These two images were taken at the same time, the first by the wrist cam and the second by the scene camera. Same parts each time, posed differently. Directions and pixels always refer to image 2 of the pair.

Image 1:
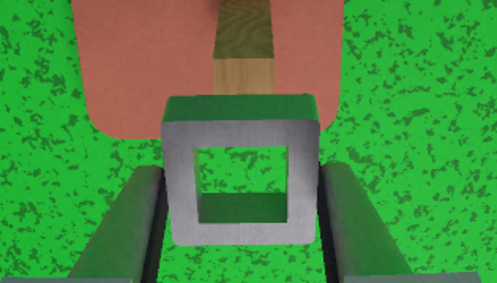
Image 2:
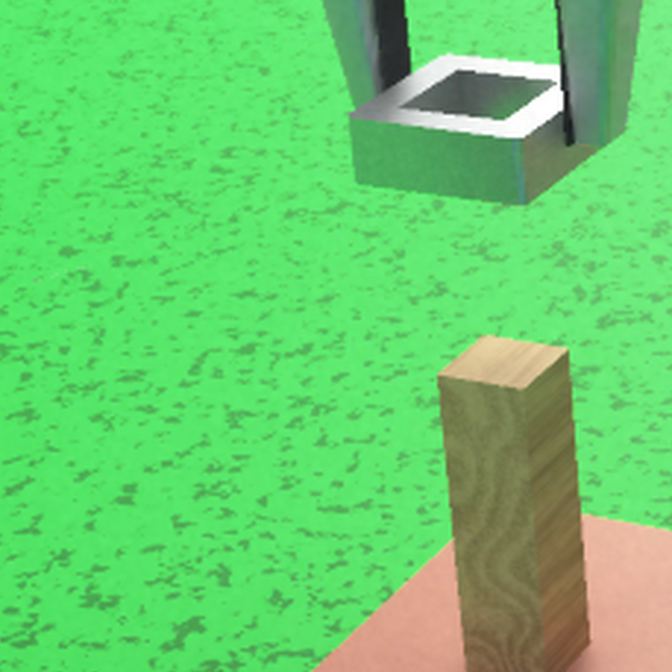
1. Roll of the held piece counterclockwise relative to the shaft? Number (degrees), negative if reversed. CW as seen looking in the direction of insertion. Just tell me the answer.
0
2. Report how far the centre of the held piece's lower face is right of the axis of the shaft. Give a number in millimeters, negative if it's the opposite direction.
0.0
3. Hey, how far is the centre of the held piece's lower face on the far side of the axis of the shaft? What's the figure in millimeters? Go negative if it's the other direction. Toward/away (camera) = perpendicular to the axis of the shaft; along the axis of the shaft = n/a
0.0
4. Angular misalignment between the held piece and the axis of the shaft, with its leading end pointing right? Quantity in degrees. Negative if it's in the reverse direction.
0
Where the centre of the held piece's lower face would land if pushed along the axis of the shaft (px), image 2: [503, 361]
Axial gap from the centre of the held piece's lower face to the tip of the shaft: 28.1 mm

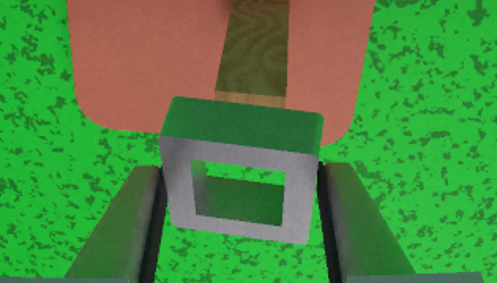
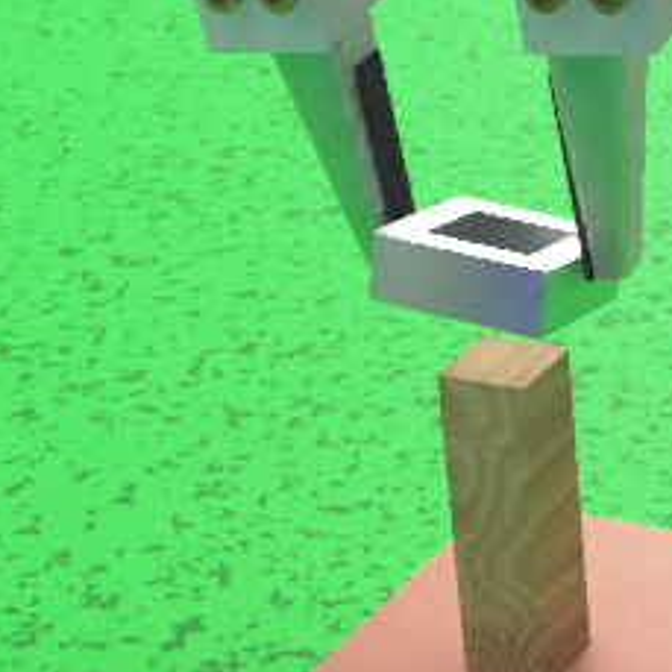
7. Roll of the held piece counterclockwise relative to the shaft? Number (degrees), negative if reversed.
2
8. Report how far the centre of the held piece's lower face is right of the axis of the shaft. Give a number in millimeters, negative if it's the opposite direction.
-0.3
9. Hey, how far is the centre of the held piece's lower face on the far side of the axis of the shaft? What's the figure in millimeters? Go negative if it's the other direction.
0.2
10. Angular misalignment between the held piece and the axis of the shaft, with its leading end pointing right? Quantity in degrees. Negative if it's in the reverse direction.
-10
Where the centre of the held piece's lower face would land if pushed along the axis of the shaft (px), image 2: [500, 360]
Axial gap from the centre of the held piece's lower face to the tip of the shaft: 8.9 mm

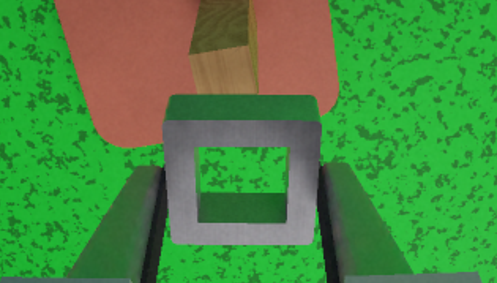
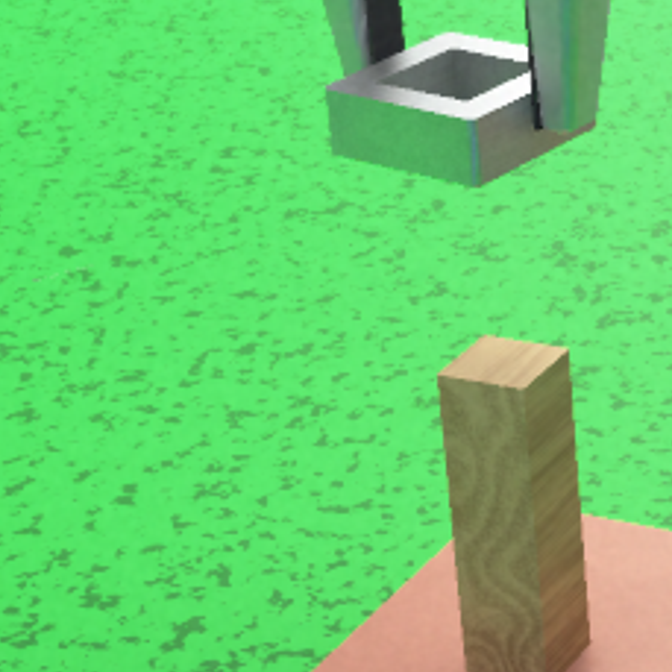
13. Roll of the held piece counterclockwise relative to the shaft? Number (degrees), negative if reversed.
-10
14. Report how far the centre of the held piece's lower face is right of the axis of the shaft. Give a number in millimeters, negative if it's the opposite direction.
-2.4
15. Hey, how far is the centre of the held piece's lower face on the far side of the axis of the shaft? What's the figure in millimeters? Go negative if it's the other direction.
3.9
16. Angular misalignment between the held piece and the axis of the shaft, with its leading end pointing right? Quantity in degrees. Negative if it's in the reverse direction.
0
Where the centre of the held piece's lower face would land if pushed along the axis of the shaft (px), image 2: [484, 350]
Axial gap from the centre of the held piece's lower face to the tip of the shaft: 29.7 mm

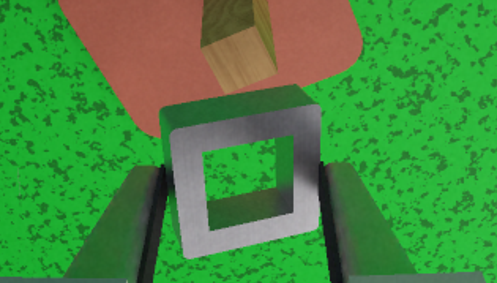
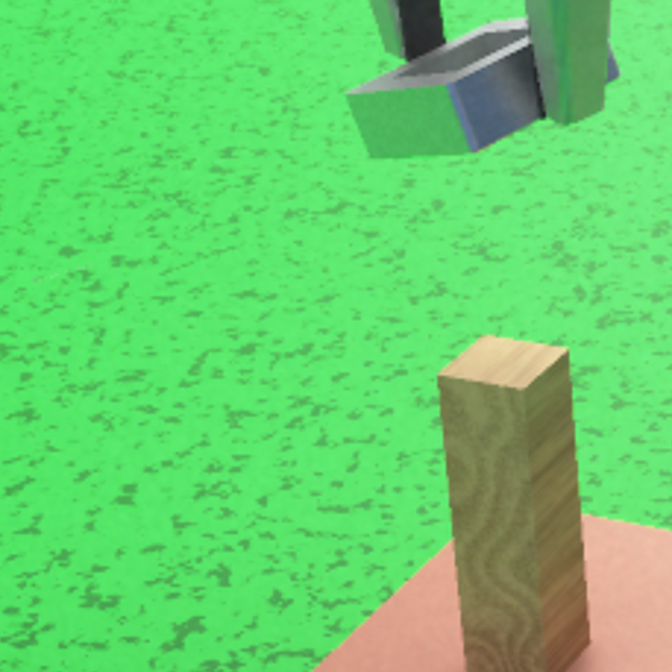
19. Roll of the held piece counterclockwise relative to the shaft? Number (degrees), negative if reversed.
-23
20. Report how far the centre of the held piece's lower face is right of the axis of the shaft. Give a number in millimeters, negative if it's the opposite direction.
1.6
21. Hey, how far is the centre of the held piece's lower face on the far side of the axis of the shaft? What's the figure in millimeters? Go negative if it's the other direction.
-0.9
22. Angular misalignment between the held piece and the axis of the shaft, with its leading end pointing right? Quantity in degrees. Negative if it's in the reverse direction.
16
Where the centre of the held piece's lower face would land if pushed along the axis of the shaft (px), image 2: [515, 363]
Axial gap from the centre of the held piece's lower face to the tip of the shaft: 34.1 mm

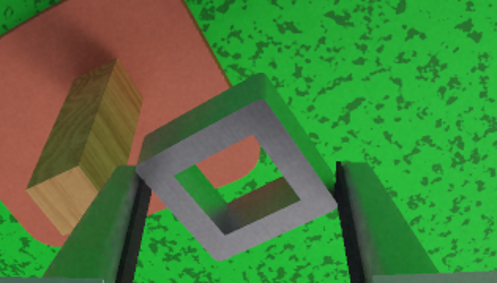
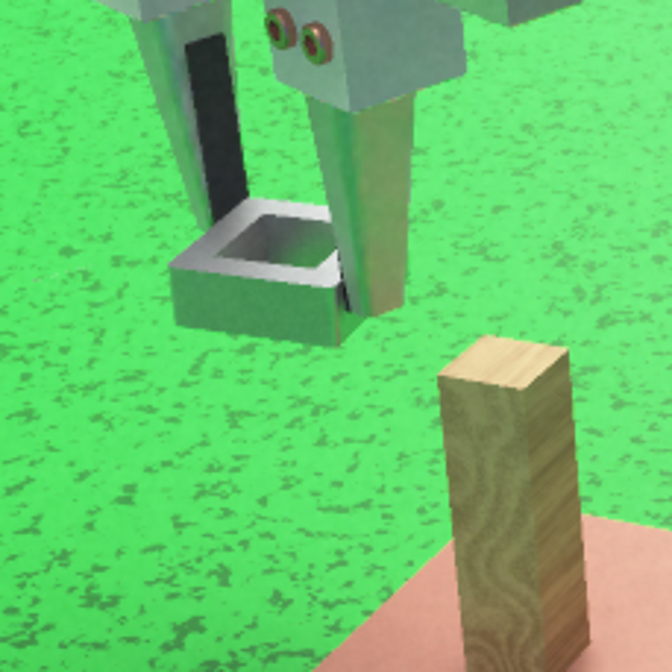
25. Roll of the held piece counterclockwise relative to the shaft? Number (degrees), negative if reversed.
7
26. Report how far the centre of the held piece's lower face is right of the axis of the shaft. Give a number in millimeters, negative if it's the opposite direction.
-27.0
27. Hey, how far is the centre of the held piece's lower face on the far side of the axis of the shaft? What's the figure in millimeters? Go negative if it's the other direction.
22.0
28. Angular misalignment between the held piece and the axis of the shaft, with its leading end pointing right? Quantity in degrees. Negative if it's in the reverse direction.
-2
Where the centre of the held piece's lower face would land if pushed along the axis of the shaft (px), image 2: [296, 314]
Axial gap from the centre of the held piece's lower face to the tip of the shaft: 2.1 mm

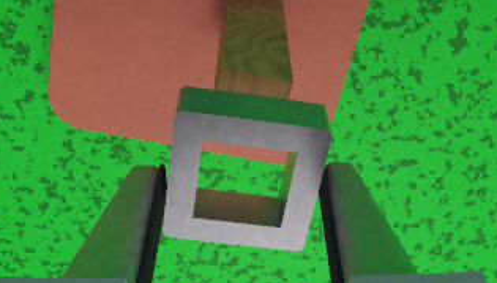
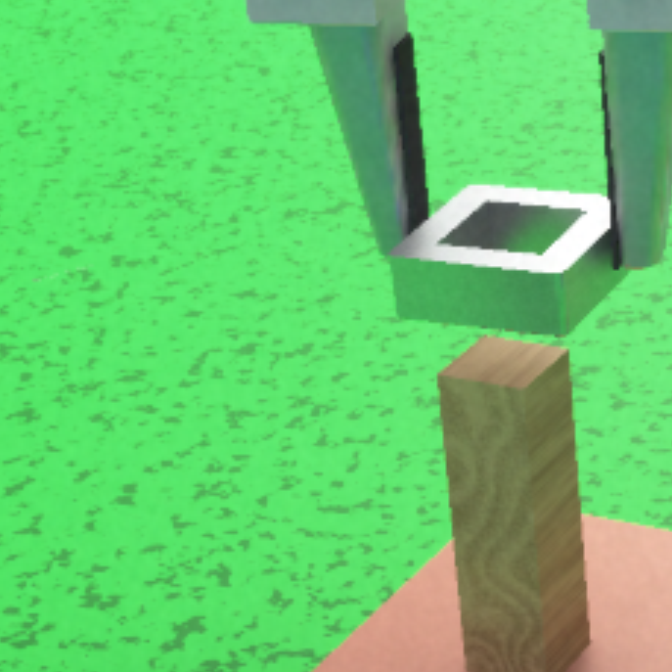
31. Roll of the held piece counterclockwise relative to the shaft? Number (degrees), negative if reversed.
3
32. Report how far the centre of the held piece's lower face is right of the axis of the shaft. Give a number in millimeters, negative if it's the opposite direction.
3.0
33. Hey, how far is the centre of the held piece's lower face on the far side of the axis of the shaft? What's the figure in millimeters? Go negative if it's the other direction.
5.0
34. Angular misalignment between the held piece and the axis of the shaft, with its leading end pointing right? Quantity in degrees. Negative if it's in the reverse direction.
1
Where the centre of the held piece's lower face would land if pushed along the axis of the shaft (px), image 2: [524, 343]
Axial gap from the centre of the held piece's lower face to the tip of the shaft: 7.8 mm
